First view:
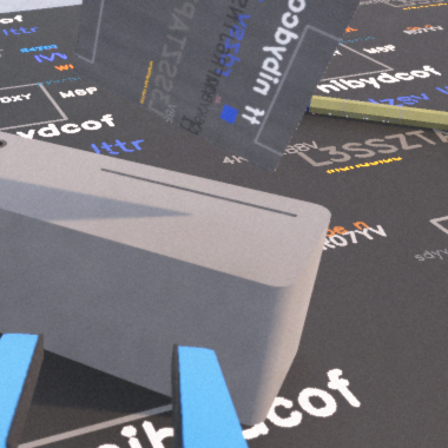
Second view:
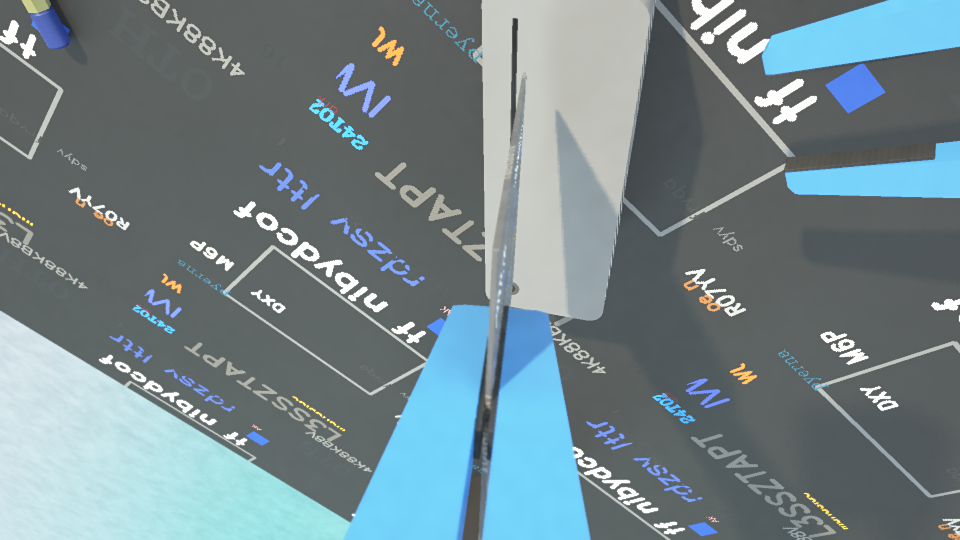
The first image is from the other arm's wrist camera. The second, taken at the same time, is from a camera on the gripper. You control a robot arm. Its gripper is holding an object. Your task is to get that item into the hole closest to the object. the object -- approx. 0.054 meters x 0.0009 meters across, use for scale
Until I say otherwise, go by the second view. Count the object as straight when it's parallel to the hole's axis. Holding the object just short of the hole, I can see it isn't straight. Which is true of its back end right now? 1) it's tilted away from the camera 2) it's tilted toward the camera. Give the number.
2

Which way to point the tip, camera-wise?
Toward the camera.

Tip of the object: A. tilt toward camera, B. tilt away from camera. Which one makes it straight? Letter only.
A

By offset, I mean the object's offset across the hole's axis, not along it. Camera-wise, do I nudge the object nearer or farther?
nearer

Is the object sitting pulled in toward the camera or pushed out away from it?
Pushed out away from the camera, 3 mm.

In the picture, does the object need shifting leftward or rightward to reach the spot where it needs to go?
It needs shifting leftward.

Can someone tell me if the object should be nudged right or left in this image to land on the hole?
It should be nudged left.

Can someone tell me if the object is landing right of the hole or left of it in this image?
It's landing right of it.

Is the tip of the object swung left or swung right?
It's swung left.

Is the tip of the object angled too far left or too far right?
Too far left
